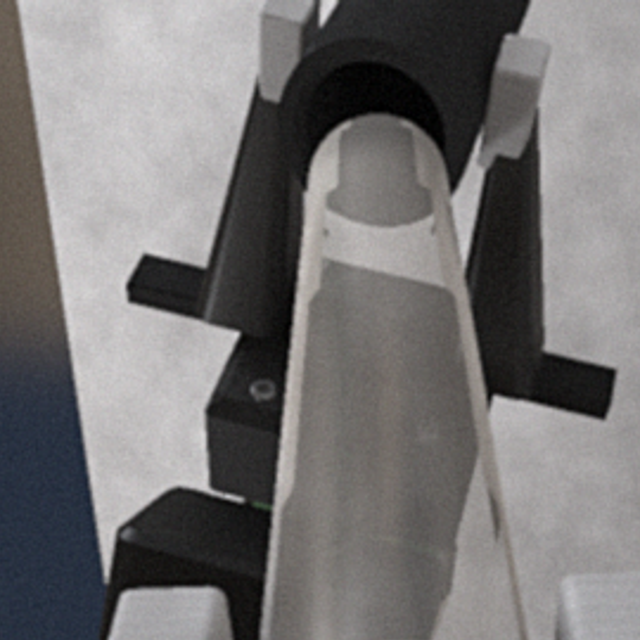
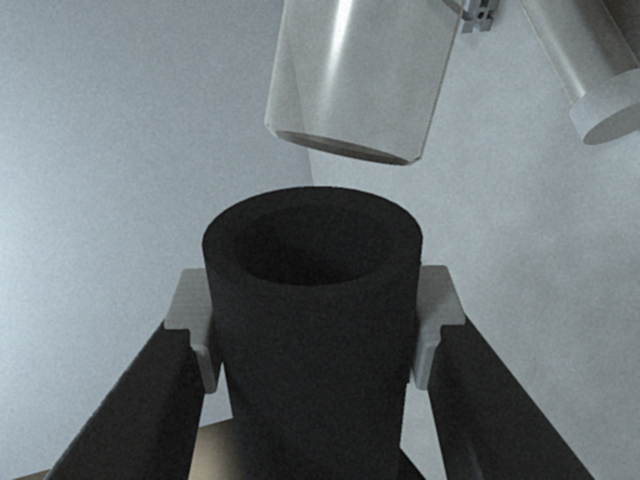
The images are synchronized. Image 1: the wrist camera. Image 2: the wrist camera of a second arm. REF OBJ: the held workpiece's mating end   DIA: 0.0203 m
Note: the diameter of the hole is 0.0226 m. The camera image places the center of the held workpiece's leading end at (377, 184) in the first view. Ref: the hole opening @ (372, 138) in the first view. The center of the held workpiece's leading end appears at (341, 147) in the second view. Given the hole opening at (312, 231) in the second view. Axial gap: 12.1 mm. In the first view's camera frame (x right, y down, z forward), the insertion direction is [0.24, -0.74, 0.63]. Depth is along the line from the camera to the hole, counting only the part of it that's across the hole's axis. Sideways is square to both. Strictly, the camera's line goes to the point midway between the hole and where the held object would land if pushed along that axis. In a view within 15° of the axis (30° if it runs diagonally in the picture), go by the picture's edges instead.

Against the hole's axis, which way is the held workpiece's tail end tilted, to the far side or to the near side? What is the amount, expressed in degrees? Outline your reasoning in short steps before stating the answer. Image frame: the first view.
Leading end at (377, 184)
50 mm back along its center line: (383, 340)
If it were straight, that would be at (274, 401)
The difference has a component of 89.7 px to the near side
At about 6.42 px/mm, that's 89.7 / 6.42 = 14.0 mm
Its tail end leans asin(14.0 / 50) = 16° that way, so its leading end points to the far side
Answer: 16° to the near side
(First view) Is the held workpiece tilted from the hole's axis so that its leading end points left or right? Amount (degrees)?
9° left
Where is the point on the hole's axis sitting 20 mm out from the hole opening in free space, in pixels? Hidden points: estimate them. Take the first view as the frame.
(337, 207)
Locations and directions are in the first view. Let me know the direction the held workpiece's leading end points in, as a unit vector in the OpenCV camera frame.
[-0.02, -0.63, 0.78]
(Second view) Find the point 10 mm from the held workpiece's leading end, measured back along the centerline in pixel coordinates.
(359, 65)
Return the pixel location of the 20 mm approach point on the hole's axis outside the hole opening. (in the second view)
(307, 84)
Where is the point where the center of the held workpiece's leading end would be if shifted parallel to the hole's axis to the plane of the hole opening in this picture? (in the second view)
(341, 229)
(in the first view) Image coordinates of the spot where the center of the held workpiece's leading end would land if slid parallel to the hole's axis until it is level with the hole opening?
(397, 143)
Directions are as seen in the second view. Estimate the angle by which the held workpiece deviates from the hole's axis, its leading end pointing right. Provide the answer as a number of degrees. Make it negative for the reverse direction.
-13
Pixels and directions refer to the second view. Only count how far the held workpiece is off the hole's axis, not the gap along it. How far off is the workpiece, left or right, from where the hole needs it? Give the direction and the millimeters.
4.0 mm right
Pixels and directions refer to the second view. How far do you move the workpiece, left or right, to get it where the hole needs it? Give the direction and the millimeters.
4.0 mm left
